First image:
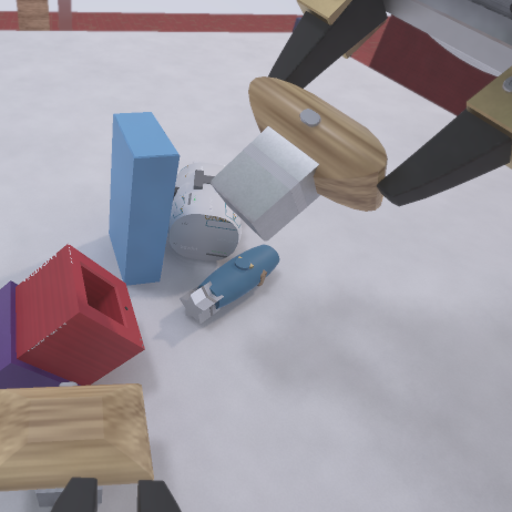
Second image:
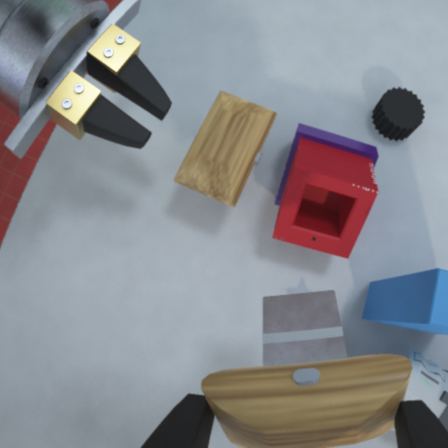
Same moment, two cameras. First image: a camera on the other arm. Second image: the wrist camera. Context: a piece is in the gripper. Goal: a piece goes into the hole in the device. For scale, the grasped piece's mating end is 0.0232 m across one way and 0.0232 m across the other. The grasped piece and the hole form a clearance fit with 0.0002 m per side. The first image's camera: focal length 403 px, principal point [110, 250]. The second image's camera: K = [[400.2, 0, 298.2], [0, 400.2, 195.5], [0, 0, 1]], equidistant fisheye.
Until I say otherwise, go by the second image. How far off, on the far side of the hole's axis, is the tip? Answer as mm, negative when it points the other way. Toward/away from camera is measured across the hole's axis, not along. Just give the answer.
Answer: 0.7
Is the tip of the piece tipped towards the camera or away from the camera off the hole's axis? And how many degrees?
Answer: 2 degrees towards
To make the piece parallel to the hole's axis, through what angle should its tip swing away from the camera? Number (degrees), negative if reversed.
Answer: 2
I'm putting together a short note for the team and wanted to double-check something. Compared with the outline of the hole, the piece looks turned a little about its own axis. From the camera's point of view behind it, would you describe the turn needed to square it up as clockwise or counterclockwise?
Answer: Clockwise
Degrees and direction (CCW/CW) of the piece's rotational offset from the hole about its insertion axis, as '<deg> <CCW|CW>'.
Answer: 20 CCW
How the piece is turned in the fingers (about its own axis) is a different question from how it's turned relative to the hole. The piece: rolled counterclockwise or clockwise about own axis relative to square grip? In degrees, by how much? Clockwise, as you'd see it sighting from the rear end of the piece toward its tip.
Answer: 4 degrees counterclockwise
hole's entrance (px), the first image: [103, 294]
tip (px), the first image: [237, 213]
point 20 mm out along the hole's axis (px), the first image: [139, 268]
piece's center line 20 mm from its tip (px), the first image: [280, 174]
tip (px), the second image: [300, 315]
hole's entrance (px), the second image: [323, 213]
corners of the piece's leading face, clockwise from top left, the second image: [264, 296], [332, 289], [333, 331], [272, 337]
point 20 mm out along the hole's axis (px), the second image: [322, 238]
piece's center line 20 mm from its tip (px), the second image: [305, 363]
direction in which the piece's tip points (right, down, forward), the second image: [-0.07, -0.53, 0.85]
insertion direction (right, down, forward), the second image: [0.08, -0.50, 0.86]
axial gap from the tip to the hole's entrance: 64.9 mm
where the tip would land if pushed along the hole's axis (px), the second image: [310, 213]
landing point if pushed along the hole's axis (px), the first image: [109, 306]
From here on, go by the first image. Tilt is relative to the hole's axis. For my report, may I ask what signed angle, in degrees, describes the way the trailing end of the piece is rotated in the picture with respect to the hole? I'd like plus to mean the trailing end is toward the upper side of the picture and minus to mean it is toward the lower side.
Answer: +6°
